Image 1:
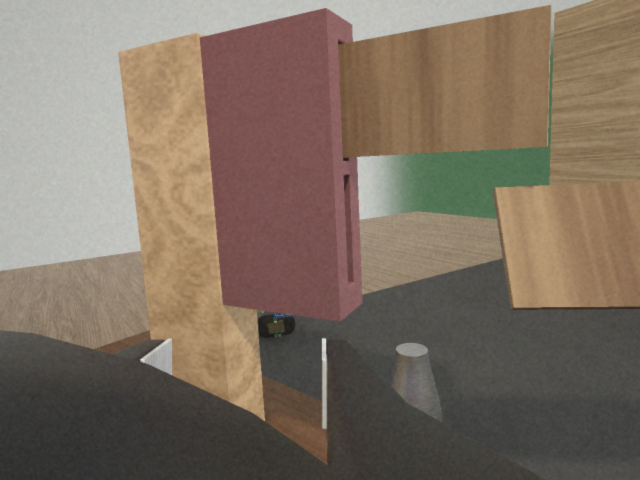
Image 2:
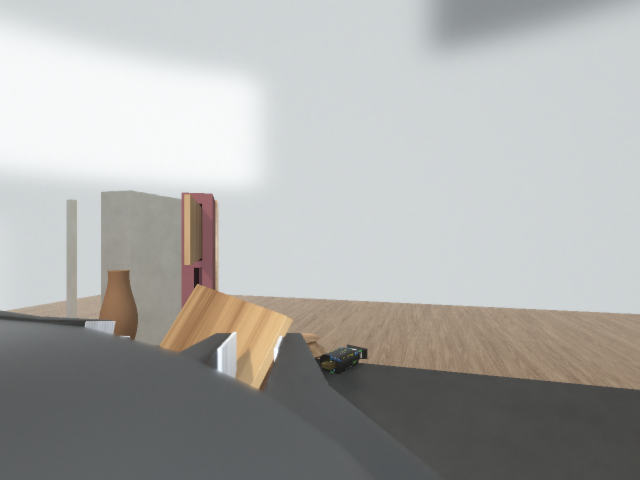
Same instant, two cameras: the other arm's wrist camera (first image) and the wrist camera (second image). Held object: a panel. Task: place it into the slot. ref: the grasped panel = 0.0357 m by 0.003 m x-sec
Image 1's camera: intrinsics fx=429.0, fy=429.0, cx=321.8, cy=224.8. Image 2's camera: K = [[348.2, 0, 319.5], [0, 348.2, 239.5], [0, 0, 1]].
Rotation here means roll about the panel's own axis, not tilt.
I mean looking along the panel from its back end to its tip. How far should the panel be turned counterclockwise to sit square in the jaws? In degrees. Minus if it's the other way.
32

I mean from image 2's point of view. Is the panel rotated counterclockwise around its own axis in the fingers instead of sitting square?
no

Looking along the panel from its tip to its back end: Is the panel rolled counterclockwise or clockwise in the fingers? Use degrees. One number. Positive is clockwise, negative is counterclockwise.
-32
